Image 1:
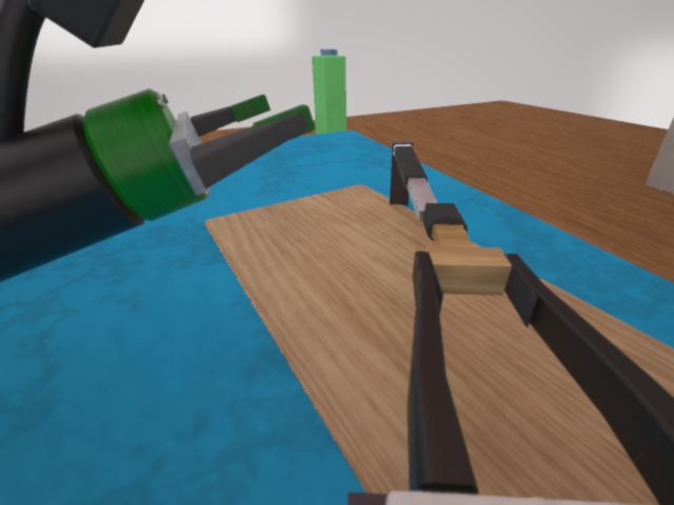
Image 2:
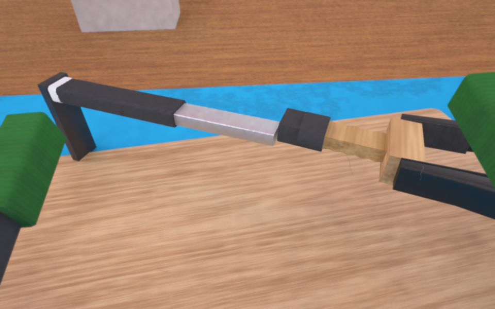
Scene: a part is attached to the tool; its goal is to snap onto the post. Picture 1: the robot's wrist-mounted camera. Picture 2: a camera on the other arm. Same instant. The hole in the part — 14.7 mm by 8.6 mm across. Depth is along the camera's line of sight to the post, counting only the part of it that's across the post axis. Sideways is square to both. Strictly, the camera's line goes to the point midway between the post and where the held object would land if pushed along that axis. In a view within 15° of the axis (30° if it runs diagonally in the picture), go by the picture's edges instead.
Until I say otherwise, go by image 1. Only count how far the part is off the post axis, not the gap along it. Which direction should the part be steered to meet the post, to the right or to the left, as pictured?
It should be steered to the left.

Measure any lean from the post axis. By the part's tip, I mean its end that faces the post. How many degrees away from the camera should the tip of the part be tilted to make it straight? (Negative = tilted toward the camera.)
2°

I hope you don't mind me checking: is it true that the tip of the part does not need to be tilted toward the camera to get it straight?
Yes

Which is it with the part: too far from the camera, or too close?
Too close to the camera, 1.7 mm.

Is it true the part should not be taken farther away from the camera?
No

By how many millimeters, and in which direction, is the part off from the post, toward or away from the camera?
1.7 mm toward the camera
